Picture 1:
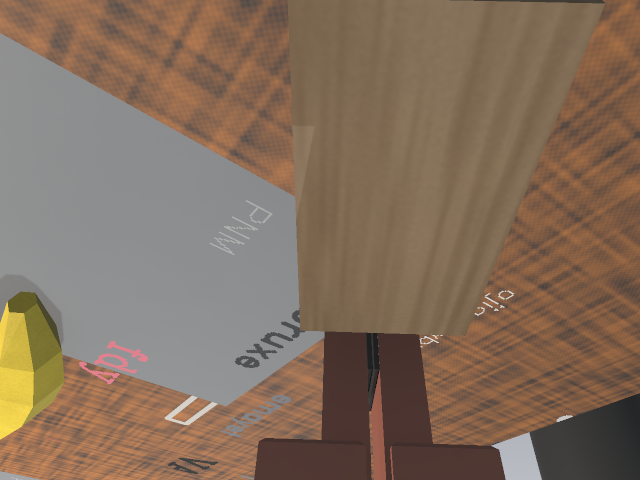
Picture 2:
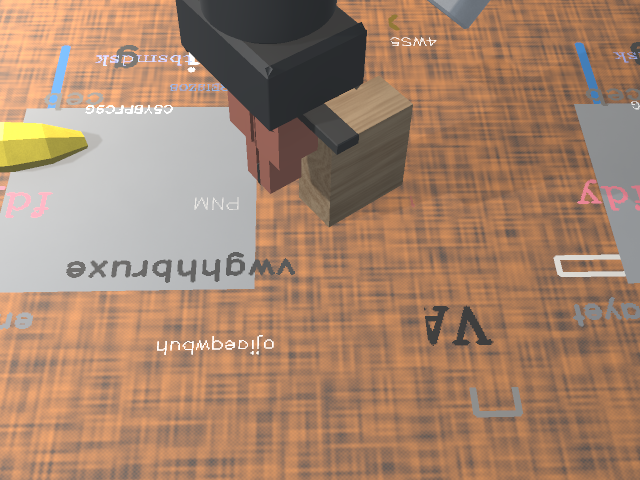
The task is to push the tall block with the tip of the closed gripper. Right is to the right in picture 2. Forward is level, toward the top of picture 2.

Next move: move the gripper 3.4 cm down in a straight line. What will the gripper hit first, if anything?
Nothing
